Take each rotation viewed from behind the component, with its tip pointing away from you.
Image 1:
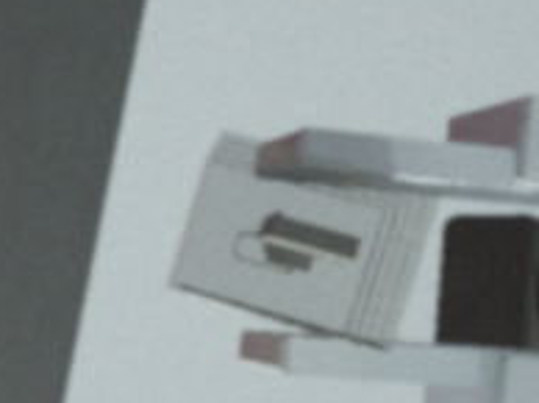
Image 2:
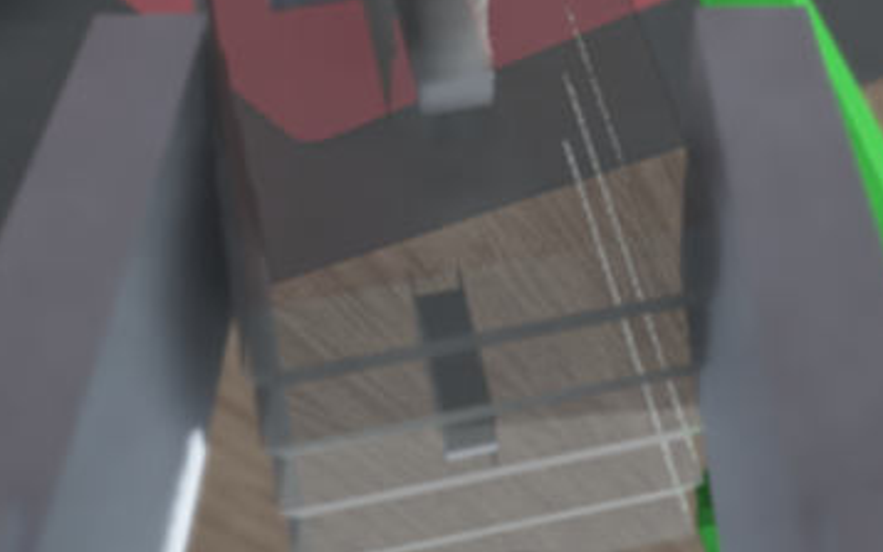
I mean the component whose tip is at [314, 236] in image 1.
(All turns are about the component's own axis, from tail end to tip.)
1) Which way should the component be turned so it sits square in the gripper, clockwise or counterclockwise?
clockwise
